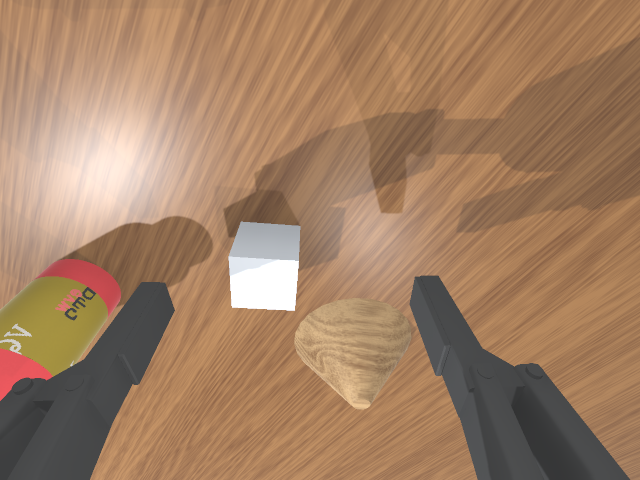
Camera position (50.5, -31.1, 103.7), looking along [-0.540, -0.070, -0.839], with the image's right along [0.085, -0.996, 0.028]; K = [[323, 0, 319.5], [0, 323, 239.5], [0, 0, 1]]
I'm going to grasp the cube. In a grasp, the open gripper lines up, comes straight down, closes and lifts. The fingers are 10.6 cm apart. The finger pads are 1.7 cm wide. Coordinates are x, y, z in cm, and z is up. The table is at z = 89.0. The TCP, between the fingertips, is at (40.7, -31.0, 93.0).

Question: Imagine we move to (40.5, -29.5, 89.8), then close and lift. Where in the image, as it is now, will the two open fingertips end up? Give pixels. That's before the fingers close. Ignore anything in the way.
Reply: (162, 255) and (365, 250)

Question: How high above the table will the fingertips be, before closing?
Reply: 0.8 cm

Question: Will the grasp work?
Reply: Yes.
